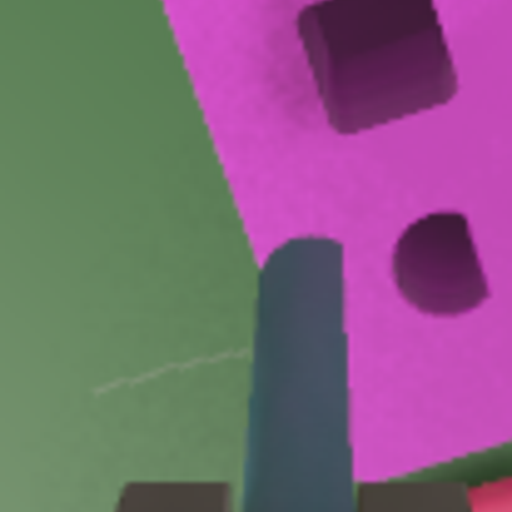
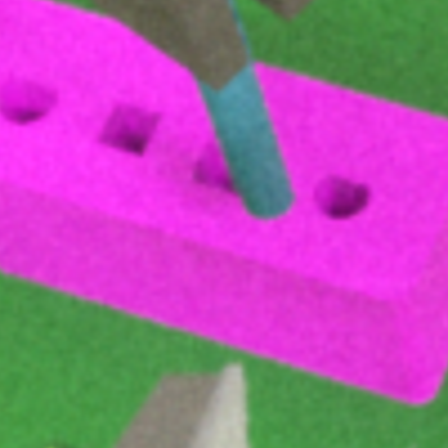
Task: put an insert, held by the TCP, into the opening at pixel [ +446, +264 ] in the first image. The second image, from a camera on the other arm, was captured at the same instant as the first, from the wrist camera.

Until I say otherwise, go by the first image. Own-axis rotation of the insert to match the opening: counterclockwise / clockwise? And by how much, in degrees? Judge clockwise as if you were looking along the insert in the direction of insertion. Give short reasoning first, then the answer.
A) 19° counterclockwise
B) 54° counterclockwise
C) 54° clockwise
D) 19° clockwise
Across its tip, its midline runs from (269, 287) to (354, 287)
Matched to the opening, that would run from (272, 300) to (351, 274)
So it's rolled about 19° clockwise
Answer: A
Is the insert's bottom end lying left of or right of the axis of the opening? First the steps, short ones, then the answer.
Tip at (311, 287), opening at (446, 264)
Gap along the axis ≈ 15.3 mm
Pushed straight in, it lands at (311, 237)
Its miss has a component of 131.0 px left
Scale that way ≈ 10.73 px/mm
Offset = 131.0 / 10.73 = 12.2 mm
Answer: Left
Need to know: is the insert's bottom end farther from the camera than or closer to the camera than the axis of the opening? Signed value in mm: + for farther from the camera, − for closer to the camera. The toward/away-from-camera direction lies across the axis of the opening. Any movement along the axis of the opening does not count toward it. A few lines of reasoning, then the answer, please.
The first image: tip at (311, 287), opening at (446, 264)
The second image: tip at (268, 195), opening at (341, 193)
Let g be the gap along the axis, d the offset away from the first image's camera, and s the offset to the right in the first image
s ≈ -12.2 mm
In the first image it looks -0.4 mm out along the axis: 0.3 g + 0.95 d + 0.1 s = -0.4
In the second image it looks 2.7 mm out along the axis: 0.48 g - 0.65 d + 0.59 s = 2.7
Solving: g = 15.3 mm, d = -4.0 mm
Answer: -4.0
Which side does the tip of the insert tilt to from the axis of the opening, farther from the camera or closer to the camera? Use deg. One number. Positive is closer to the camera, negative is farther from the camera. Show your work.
Tip at (311, 287)
30 mm back along its center line: (311, 411)
If it were straight, that would be at (311, 411)
The difference has a component of 0.0 px closer to the camera
At about 12.72 px/mm, that's 0.0 / 12.72 = 0.0 mm
Its rear end leans asin(0.0 / 30) = 0° that way
Answer: 0
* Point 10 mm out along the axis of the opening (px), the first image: (452, 297)
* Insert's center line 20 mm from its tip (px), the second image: (247, 136)
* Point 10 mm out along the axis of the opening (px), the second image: (334, 166)
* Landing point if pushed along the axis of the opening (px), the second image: (282, 236)
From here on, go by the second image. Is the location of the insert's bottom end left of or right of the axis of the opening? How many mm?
11.9 mm left
